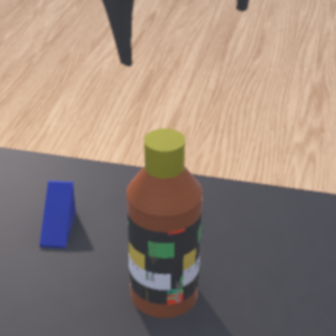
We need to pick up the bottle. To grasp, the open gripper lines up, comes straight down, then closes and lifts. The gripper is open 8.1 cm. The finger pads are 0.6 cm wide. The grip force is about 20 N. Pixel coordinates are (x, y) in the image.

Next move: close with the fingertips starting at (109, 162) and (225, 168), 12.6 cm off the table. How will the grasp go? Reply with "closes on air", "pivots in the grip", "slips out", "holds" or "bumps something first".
holds
